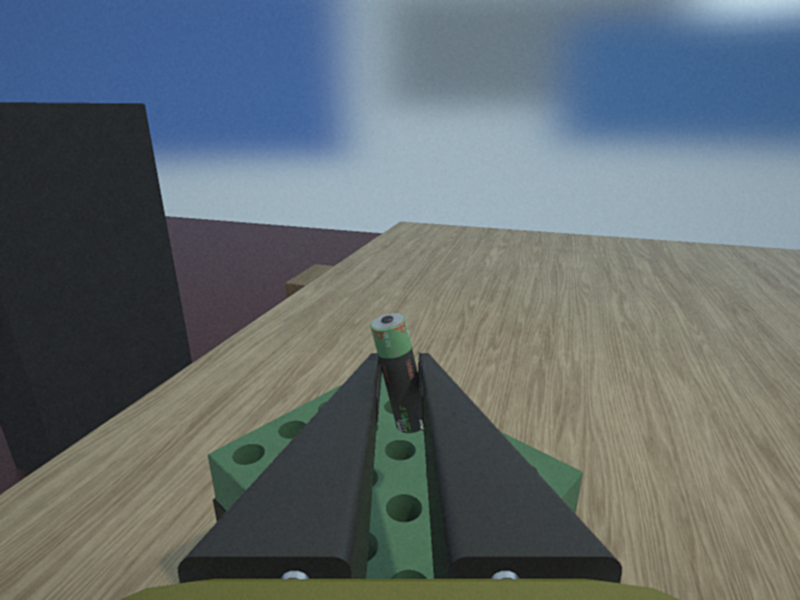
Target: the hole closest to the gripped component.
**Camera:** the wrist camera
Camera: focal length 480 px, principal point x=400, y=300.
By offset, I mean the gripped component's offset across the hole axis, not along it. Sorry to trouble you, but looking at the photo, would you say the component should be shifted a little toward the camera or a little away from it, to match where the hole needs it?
toward

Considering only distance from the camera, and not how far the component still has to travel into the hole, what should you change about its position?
Move it closer to the camera

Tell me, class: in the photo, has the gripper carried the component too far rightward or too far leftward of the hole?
It has carried it too far rightward.

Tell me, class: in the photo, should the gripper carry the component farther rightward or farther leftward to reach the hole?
It should carry it farther leftward.

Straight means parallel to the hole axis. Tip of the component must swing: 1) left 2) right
1

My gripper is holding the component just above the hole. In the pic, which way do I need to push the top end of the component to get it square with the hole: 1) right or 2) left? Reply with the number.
1

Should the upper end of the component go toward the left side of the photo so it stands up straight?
No
